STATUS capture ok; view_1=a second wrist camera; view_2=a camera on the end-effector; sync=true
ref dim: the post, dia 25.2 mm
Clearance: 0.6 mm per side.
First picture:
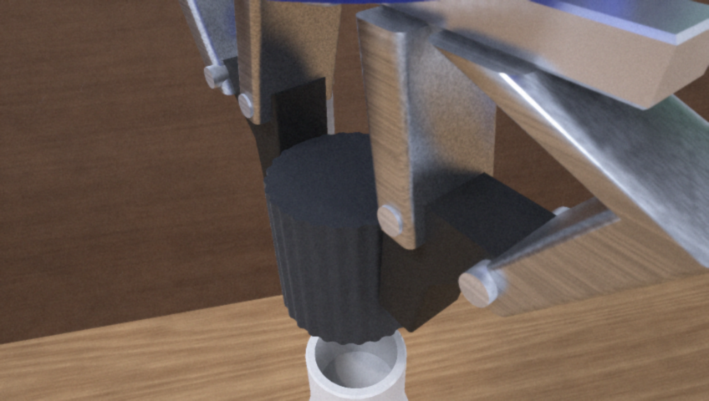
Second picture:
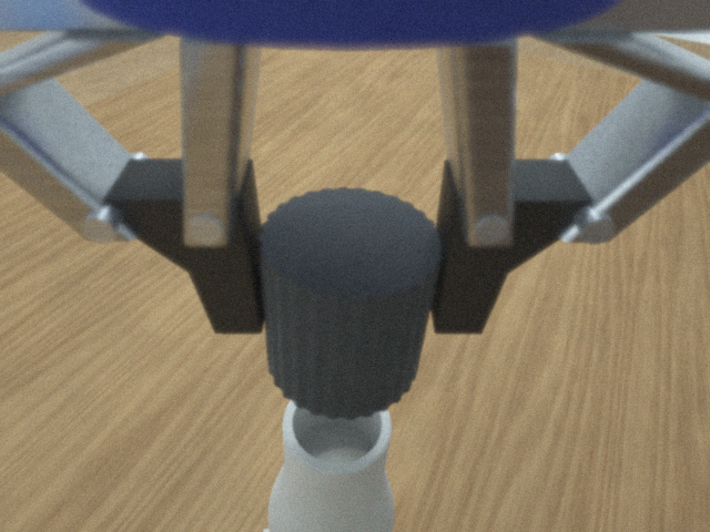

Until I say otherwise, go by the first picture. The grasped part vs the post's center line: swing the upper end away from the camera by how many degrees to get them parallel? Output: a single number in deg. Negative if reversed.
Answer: 0
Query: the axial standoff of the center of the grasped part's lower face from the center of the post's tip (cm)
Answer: 2.32
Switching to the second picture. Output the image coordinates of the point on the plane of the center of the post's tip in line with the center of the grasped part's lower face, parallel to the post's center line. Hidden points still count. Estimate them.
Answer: (338, 421)
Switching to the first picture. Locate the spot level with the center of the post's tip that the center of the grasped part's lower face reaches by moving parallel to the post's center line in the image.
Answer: (355, 349)
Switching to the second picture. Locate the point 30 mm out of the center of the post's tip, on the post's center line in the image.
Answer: (343, 332)
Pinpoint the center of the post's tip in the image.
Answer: (337, 421)
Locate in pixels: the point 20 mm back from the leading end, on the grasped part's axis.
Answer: (348, 281)
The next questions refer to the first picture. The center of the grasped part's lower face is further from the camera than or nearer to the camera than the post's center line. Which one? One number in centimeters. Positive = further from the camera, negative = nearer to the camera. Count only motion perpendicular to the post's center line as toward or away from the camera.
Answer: 0.01
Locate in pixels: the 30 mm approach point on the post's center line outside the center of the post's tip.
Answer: (352, 264)
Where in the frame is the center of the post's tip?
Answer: (356, 350)
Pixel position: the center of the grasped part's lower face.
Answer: (352, 286)
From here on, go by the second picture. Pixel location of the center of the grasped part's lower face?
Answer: (343, 354)
